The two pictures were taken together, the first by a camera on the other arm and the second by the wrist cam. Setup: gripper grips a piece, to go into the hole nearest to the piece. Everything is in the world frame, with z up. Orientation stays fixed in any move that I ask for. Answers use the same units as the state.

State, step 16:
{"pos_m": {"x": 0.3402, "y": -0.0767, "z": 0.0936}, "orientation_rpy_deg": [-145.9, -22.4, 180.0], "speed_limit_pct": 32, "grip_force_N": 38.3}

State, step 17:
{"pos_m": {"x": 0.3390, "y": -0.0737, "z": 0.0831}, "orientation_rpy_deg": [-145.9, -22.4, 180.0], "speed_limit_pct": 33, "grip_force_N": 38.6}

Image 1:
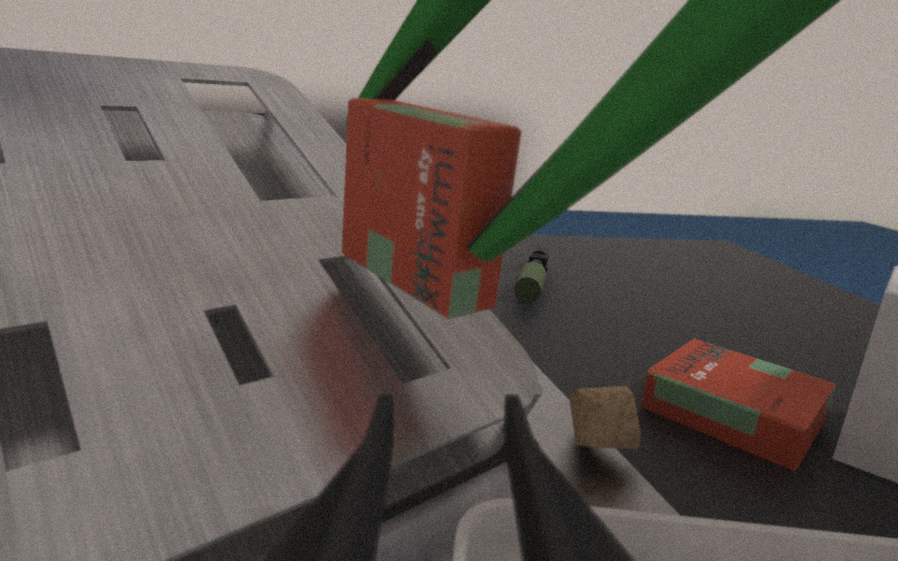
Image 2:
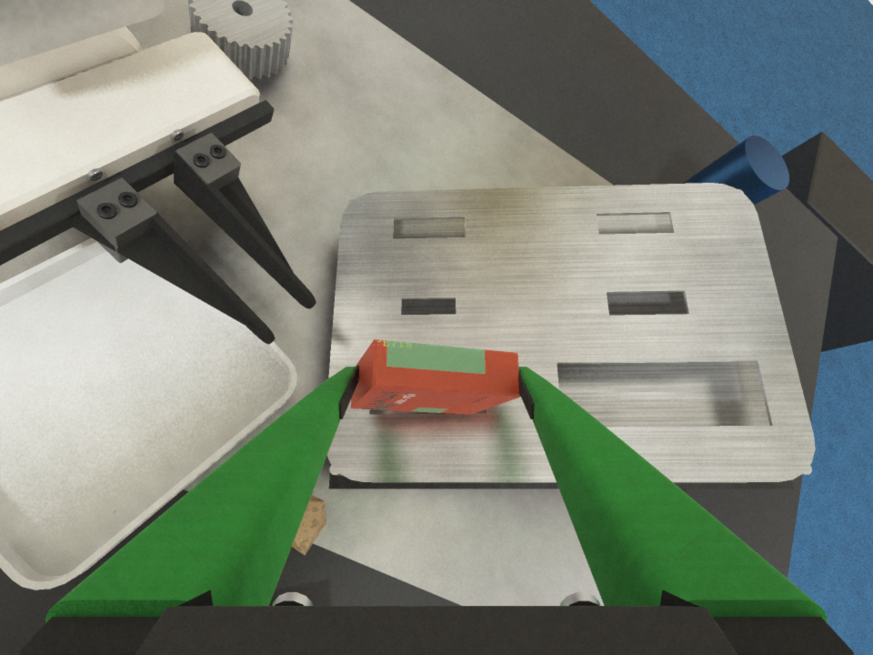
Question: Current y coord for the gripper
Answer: -0.0737

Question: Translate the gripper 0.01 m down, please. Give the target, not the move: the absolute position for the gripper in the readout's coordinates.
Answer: {"x": 0.3390, "y": -0.0737, "z": 0.0731}

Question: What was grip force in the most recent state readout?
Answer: 38.6 N

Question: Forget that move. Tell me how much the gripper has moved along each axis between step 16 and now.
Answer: {"x": -0.0012, "y": 0.0030, "z": -0.0105}
